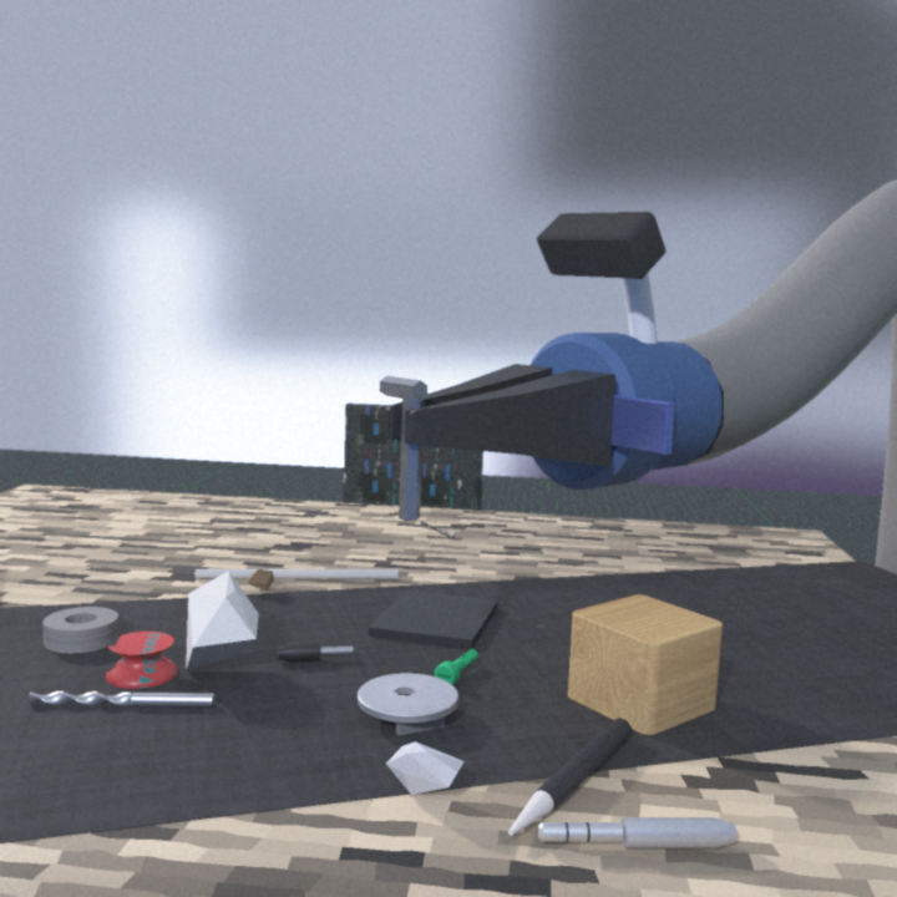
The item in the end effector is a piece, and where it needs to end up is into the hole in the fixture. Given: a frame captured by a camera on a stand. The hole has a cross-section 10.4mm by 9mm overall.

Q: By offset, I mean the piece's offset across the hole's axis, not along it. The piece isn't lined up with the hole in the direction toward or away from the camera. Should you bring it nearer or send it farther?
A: Nearer
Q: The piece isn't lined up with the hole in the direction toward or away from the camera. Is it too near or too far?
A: Too far
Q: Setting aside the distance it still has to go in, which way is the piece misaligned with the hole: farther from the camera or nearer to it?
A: Farther
